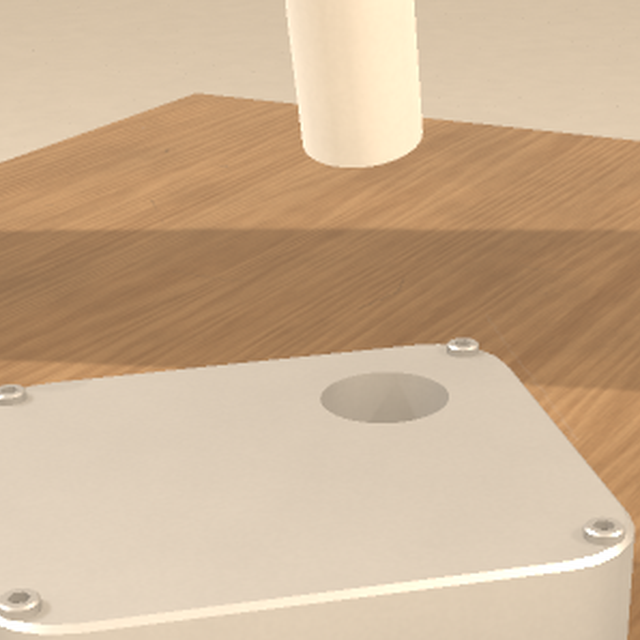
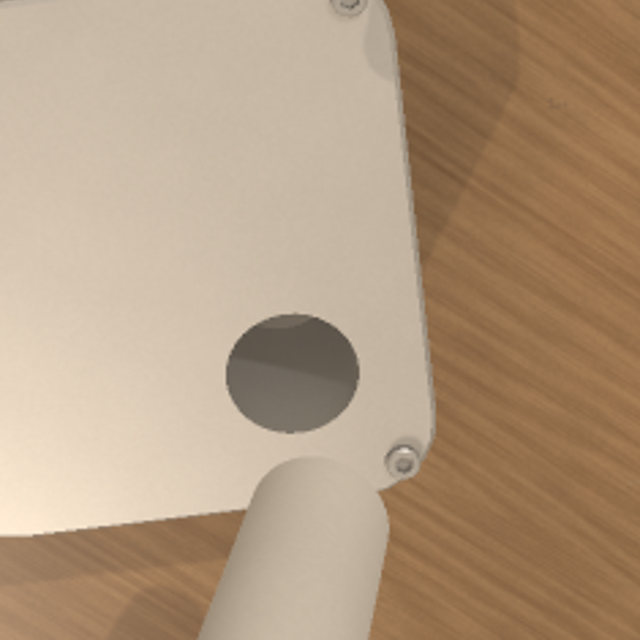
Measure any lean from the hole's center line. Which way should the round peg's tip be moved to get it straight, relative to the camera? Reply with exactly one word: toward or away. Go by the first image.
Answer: toward

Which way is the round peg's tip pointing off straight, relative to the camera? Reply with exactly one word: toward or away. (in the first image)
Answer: away

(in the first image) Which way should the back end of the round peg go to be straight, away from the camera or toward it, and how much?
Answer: Away from the camera, 14 degrees.

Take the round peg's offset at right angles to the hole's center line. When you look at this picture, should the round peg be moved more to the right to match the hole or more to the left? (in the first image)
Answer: right

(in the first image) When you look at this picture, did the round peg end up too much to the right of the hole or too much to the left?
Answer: left

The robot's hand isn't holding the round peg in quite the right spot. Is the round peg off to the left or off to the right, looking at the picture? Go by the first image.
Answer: It's off to the left.

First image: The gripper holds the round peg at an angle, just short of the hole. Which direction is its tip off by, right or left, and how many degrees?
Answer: Right, 4 degrees
